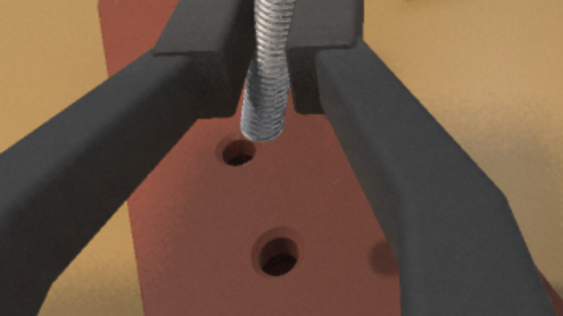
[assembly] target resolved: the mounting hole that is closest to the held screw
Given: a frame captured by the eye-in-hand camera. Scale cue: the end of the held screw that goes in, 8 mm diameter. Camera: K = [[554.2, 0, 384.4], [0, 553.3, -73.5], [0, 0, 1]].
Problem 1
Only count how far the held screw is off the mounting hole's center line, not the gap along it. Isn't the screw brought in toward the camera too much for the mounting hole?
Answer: Yes

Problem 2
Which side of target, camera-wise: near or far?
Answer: Near.

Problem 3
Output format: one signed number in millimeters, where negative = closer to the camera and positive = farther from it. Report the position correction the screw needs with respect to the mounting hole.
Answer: 2.1

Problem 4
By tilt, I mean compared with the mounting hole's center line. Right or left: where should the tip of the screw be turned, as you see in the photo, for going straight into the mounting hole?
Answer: right
